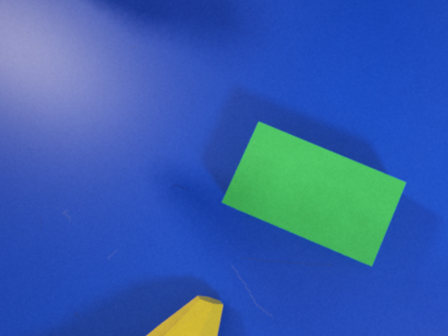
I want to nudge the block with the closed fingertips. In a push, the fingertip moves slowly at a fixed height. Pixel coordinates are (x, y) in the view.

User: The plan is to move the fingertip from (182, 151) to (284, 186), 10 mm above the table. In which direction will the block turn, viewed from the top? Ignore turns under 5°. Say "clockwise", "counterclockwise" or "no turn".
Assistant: no turn

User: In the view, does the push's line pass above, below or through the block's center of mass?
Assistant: Through it
